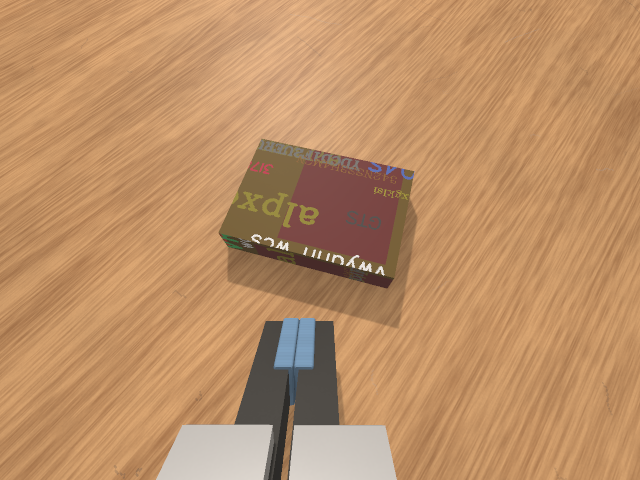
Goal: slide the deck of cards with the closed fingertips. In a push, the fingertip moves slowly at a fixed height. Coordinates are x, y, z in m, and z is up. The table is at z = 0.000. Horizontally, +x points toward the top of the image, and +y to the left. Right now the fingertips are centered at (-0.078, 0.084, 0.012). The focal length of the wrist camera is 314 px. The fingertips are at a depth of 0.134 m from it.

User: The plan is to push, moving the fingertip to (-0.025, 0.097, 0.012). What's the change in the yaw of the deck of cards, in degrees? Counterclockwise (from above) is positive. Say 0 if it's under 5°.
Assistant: -15
